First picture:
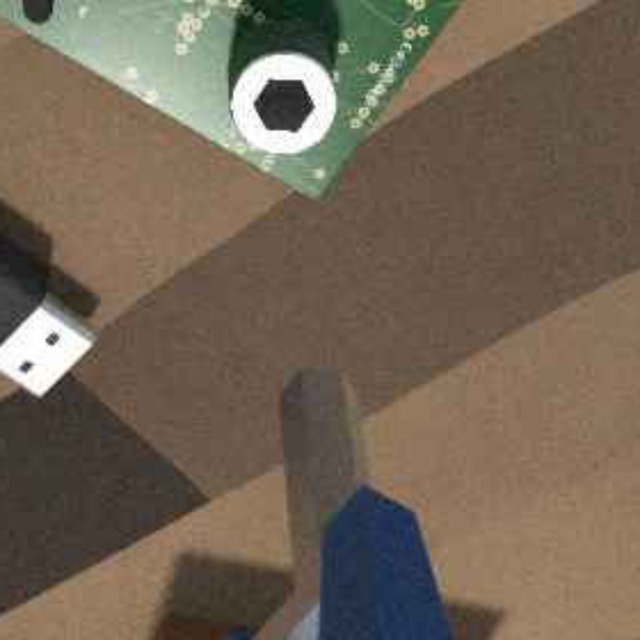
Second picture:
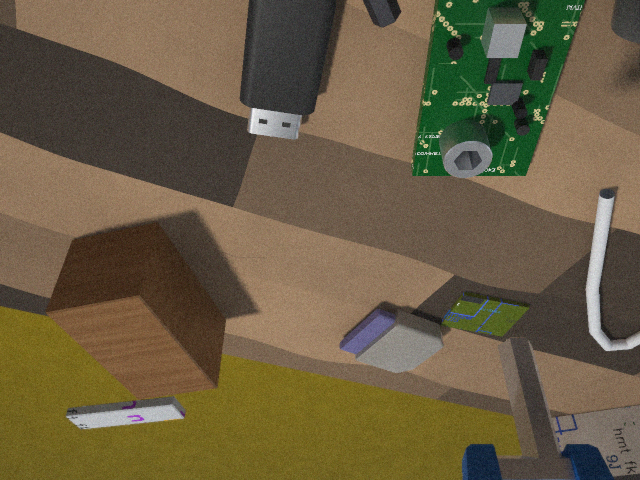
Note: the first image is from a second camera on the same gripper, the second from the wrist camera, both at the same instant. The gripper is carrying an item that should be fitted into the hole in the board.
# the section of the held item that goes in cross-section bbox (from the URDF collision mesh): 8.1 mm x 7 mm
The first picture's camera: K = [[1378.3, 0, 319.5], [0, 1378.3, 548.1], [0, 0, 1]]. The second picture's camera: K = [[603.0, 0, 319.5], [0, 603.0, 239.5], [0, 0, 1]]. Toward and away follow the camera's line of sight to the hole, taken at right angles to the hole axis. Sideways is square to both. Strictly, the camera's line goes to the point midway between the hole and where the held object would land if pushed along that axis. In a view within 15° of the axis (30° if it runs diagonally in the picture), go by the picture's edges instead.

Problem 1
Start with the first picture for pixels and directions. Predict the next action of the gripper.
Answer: It's lined up and straight, so guide it straight in.
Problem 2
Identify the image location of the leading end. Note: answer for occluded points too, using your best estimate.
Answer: (317, 393)
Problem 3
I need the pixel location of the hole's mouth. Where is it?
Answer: (283, 105)
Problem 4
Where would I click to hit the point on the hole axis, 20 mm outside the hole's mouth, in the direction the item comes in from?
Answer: (292, 176)
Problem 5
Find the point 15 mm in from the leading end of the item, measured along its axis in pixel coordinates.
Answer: (329, 490)
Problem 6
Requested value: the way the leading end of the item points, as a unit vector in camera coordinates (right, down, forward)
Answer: [-0.07, -0.68, 0.73]
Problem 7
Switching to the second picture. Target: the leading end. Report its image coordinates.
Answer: (514, 344)
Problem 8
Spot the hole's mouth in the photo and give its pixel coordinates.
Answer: (467, 160)
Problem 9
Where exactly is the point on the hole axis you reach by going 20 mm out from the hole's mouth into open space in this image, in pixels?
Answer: (479, 206)
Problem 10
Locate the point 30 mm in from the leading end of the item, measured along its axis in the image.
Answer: (546, 473)
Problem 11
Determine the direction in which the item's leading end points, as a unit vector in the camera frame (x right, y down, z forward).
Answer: [0.00, -0.74, 0.67]
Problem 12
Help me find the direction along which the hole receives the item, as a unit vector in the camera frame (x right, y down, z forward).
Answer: [0.00, -0.74, 0.67]
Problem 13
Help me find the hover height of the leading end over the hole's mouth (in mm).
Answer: 65.9 mm
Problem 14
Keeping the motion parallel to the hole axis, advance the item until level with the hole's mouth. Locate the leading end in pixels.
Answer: (467, 160)
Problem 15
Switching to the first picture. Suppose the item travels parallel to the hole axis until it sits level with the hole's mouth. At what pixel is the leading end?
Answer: (282, 105)
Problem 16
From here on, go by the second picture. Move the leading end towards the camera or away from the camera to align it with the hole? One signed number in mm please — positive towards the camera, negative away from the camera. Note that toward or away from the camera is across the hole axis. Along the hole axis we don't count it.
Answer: -0.2
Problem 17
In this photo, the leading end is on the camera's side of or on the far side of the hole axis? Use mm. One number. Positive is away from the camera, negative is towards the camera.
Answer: -0.2
